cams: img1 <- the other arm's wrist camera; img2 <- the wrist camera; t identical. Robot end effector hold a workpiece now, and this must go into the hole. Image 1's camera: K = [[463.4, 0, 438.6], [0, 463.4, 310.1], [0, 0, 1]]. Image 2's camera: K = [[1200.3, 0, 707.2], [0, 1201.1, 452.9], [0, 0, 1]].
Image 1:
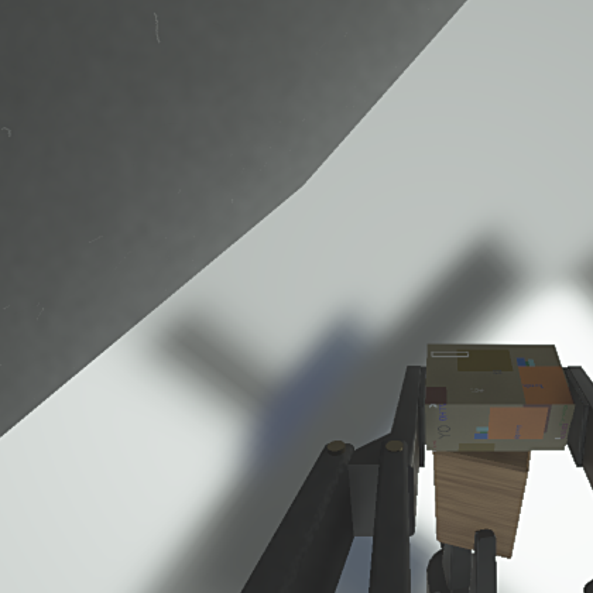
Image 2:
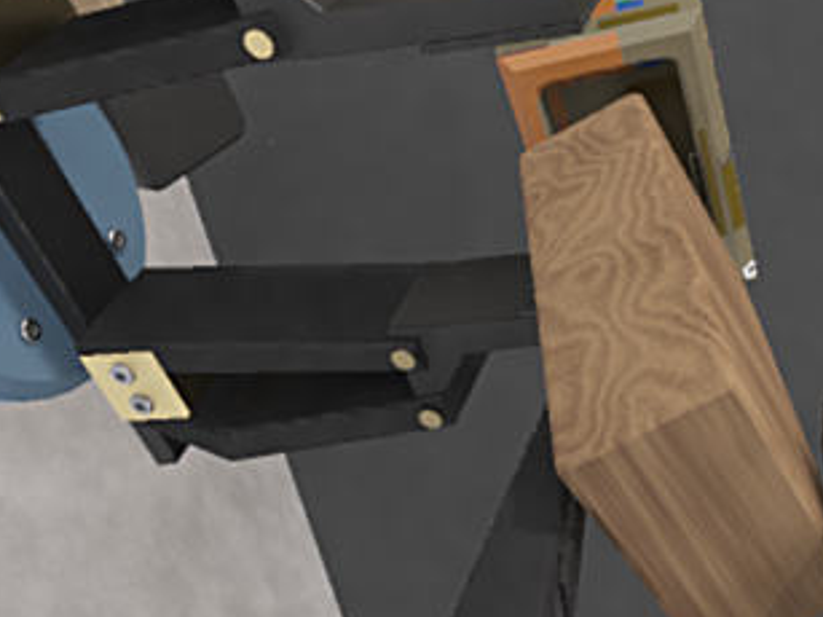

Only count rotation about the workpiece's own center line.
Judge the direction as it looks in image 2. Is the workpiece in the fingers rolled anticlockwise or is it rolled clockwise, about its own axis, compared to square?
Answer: Anticlockwise
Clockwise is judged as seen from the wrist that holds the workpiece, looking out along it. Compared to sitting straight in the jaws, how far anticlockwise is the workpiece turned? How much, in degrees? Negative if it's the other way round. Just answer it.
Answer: +26
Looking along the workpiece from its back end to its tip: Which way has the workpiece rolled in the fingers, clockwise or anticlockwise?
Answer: Anticlockwise
